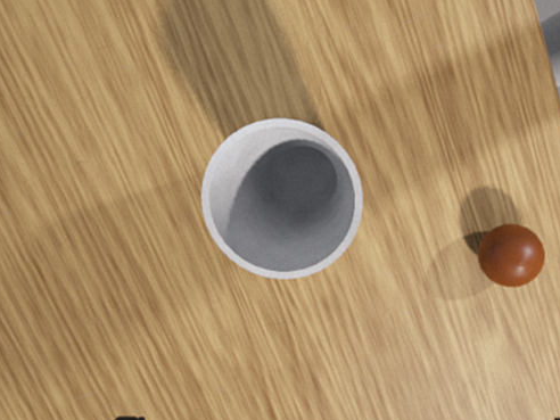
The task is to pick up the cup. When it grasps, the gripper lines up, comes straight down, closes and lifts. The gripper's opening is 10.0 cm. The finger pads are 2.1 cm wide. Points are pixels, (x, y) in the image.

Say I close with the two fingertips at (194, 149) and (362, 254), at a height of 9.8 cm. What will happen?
It's held firmly, and lifts cleanly.
